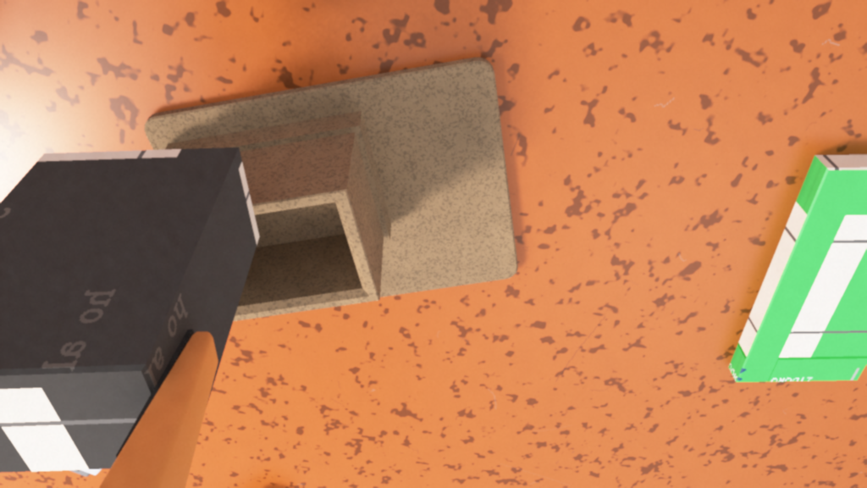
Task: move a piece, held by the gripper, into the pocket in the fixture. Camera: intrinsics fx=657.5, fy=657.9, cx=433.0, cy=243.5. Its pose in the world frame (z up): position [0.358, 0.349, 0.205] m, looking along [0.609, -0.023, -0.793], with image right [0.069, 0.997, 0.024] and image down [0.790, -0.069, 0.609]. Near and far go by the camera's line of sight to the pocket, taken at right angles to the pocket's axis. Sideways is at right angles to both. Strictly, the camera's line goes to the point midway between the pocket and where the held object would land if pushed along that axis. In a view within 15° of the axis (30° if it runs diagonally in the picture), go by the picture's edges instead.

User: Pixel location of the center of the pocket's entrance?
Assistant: [262, 264]

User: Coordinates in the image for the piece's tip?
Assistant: [158, 195]

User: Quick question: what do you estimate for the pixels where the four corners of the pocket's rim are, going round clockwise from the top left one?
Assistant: [153, 234], [334, 206], [362, 292], [198, 316]

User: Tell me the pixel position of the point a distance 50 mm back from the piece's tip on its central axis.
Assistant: [82, 329]

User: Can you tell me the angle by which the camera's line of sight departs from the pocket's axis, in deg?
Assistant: 41°

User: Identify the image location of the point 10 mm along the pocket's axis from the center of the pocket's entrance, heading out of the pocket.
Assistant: [255, 286]

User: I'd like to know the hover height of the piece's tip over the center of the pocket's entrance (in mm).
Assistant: 8.0 mm

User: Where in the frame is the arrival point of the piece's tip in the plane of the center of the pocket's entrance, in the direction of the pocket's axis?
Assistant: [166, 179]

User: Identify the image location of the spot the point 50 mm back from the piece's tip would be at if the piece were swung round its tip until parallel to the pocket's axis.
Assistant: [82, 329]

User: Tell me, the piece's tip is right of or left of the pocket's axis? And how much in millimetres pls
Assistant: Left, 33.1 mm

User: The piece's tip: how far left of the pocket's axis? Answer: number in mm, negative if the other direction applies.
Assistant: 33.1

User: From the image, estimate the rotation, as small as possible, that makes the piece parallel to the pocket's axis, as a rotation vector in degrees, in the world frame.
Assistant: [0, 0, 0]

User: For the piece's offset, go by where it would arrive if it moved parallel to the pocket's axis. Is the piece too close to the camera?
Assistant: Yes.

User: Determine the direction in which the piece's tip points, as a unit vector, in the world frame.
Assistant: [0.00, 0.00, -1.00]

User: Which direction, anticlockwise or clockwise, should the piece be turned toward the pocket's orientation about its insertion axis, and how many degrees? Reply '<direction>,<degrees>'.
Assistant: anticlockwise,8

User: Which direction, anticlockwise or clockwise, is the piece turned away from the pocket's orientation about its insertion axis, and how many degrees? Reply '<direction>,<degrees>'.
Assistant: clockwise,8

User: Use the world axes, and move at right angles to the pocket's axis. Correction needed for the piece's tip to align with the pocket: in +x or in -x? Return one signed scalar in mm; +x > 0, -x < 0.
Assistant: 32.0

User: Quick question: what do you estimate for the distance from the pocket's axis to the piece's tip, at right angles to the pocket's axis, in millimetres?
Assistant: 37.2 mm
